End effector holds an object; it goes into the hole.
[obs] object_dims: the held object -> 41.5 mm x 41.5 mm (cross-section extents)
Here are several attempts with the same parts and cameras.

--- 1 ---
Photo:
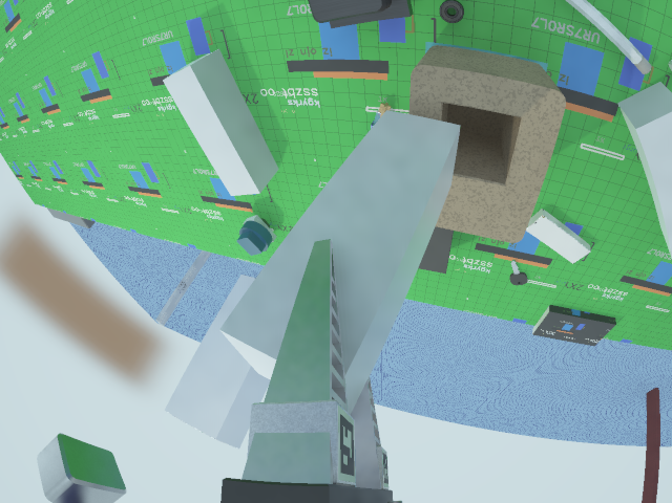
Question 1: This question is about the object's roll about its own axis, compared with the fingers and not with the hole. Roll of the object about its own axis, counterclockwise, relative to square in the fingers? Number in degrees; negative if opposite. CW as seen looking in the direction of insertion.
-9

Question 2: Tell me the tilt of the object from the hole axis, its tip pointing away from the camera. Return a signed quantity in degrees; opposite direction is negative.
-7
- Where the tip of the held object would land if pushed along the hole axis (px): (422, 143)

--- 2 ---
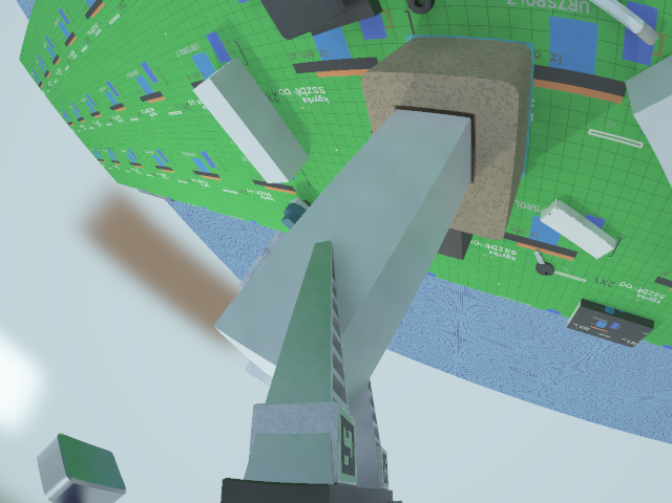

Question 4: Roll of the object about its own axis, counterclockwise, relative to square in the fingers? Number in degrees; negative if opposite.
0

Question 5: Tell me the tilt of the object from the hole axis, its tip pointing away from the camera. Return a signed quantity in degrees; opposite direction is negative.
0
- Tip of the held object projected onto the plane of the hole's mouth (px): (436, 144)

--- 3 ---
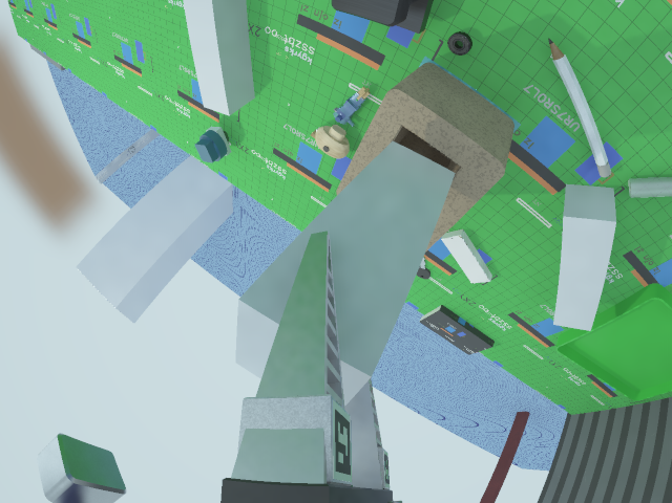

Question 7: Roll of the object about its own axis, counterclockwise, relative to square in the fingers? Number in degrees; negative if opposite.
-26

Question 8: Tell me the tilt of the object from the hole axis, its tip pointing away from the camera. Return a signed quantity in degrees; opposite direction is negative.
11
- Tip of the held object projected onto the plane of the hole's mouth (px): (418, 171)

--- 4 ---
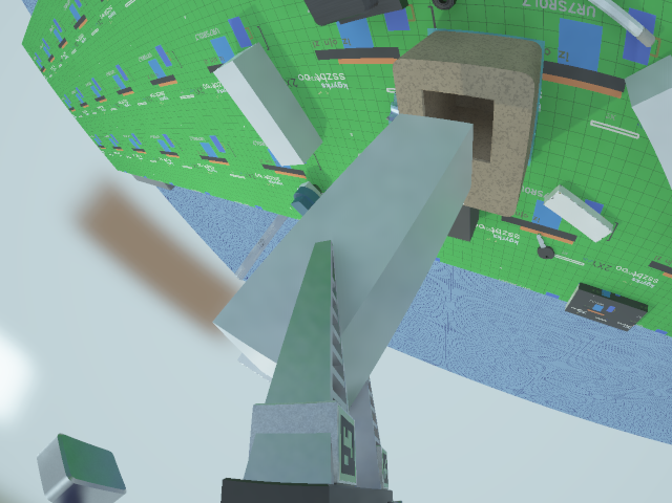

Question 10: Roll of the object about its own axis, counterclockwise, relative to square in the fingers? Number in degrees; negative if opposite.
-1

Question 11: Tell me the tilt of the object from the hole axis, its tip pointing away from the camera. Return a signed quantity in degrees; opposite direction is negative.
1
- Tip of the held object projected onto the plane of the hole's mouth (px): (452, 125)

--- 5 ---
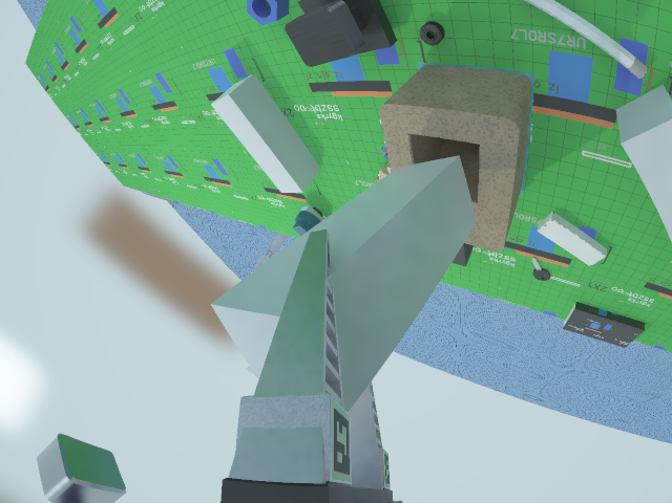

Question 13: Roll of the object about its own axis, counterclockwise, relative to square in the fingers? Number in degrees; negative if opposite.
21

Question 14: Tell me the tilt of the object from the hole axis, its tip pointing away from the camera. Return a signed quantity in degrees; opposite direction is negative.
16
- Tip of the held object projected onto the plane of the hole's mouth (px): (446, 176)
